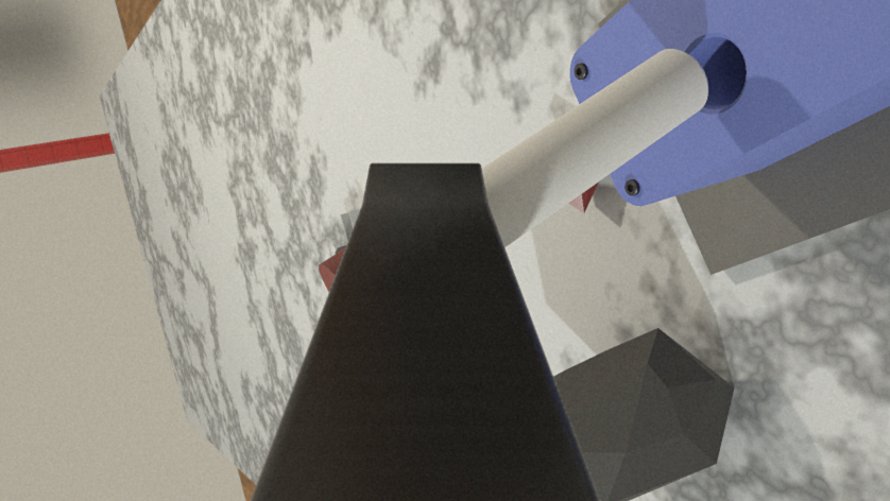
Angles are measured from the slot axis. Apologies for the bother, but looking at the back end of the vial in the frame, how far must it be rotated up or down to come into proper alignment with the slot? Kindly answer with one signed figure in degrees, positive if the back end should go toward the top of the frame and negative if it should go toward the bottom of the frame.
+18.9°
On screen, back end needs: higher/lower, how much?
Higher, 18.9°
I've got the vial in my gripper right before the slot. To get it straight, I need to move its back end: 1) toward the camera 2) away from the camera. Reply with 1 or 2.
1
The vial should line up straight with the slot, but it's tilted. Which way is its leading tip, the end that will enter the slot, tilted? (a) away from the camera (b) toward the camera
b
